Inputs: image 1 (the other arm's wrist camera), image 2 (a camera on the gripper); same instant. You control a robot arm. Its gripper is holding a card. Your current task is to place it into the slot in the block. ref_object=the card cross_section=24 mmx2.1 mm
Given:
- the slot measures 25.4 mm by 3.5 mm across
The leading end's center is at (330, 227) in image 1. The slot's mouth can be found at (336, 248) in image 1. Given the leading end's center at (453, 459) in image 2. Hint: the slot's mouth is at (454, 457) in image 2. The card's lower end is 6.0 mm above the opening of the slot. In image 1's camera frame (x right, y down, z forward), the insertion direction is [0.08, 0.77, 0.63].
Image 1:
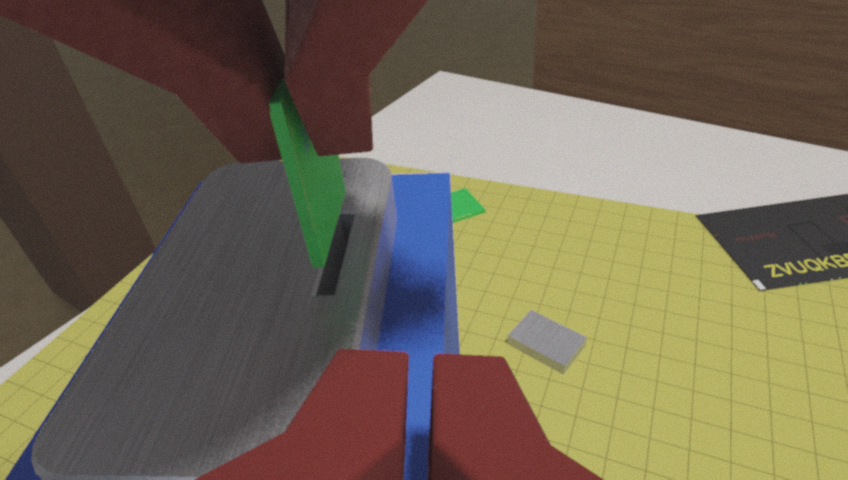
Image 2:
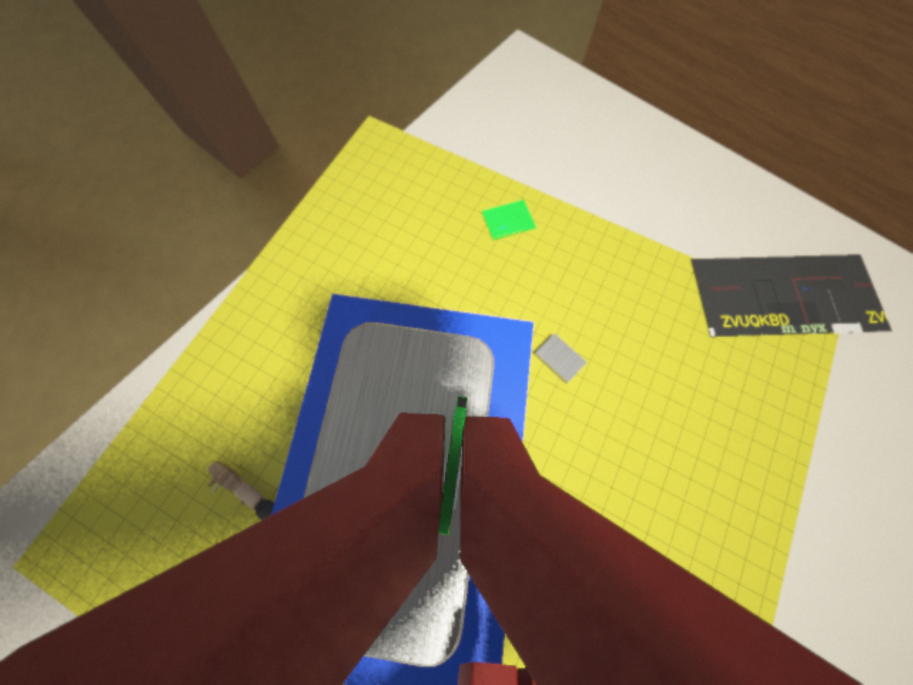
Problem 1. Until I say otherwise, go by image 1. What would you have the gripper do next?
It's lined up and straight, so guide it straight in.

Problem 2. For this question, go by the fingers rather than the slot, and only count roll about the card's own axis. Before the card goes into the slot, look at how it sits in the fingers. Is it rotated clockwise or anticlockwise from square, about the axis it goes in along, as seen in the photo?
It's rotated clockwise from square.
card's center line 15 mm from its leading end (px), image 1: (315, 160)
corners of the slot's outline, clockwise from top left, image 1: (338, 211), (354, 211), (333, 293), (315, 293)
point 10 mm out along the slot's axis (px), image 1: (327, 209)
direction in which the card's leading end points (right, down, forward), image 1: [0.08, 0.77, 0.63]
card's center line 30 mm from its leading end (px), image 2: (453, 461)
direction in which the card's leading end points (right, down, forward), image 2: [0.00, 0.30, 0.95]
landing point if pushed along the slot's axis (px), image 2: (453, 459)
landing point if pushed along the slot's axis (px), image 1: (336, 250)

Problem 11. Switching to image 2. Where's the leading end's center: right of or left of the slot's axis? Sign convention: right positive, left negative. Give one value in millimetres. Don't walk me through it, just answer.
0.0
